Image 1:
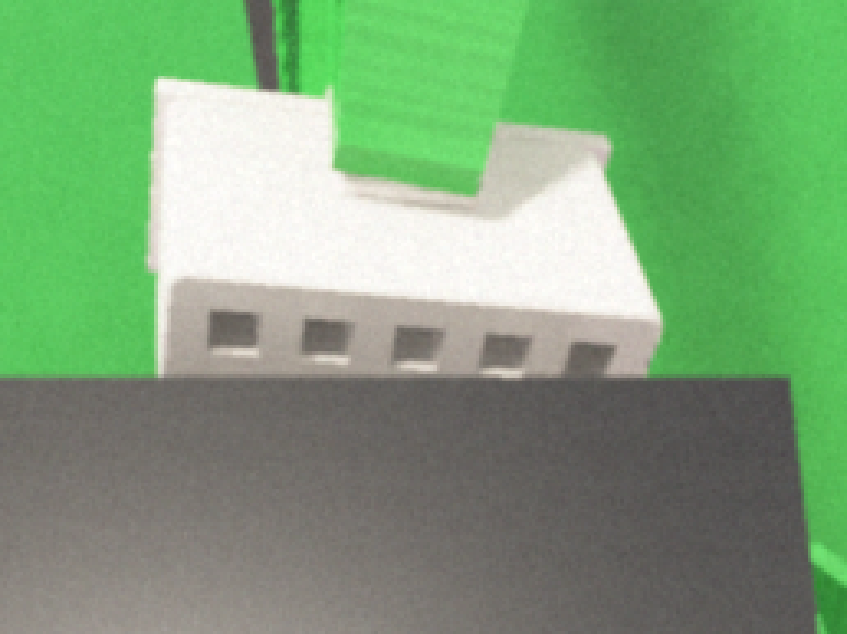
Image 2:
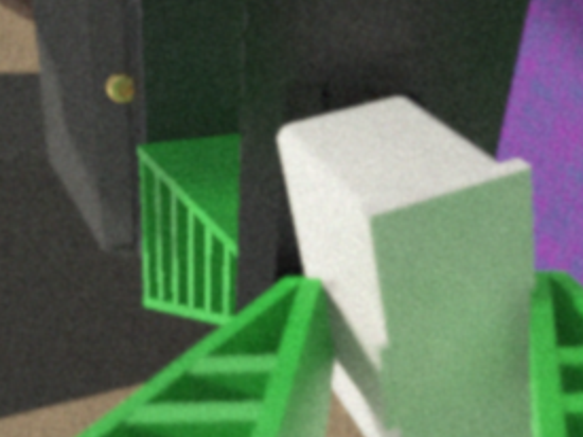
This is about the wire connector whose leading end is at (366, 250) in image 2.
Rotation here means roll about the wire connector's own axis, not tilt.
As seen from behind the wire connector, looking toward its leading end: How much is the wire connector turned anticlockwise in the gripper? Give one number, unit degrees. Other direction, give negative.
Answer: 2
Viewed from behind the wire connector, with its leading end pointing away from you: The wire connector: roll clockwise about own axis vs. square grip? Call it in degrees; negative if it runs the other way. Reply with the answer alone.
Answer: -2
